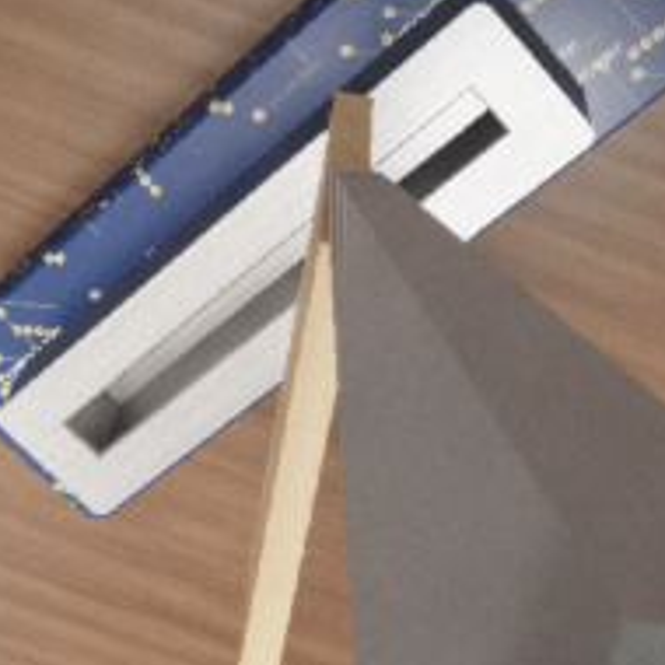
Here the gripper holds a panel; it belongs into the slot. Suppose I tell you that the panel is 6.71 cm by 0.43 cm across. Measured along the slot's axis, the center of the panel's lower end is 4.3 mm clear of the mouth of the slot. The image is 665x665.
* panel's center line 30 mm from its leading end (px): (290, 495)
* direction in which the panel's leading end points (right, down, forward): [0.12, -0.58, 0.80]
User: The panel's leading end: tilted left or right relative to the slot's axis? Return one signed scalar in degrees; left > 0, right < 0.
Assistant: 3
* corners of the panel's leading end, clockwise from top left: (335, 90), (374, 96), (282, 556), (251, 551)
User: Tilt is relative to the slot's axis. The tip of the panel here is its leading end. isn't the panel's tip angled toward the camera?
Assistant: yes
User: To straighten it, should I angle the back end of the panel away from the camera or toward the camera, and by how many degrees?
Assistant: Toward the camera, 4 degrees
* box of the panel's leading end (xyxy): [251, 90, 374, 556]
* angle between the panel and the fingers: 8°
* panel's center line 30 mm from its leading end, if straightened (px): (277, 476)
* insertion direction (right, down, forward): [0.17, -0.51, 0.84]
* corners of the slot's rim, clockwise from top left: (65, 424), (471, 90), (506, 131), (98, 455)
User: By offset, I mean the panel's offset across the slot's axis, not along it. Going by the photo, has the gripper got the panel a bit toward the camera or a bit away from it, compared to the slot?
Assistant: A bit away from the camera, 4.5 mm.
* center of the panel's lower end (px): (306, 348)
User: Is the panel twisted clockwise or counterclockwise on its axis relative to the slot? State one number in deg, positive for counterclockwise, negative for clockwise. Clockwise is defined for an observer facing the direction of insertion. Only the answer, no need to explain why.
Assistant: 38
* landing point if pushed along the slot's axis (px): (309, 333)
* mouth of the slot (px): (267, 289)
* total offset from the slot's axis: 7.8 mm
